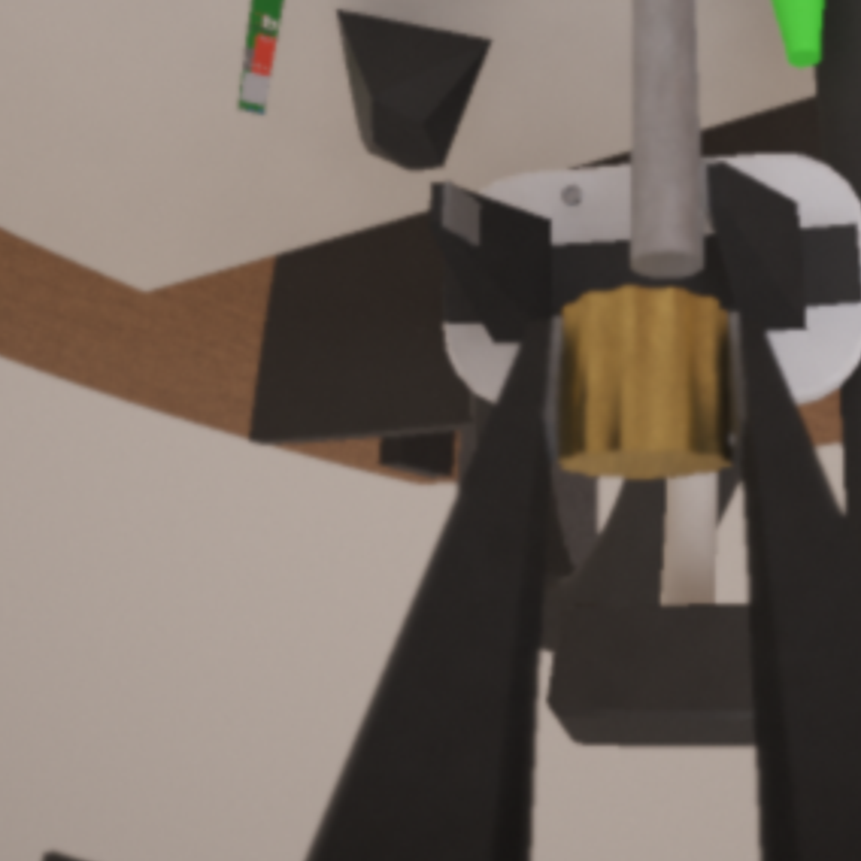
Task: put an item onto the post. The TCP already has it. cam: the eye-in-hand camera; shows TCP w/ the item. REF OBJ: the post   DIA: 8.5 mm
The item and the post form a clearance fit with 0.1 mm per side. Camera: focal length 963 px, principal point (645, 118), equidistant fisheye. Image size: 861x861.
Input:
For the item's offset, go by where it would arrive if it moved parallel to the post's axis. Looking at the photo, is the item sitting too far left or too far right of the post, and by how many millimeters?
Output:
Too far left, 3 mm
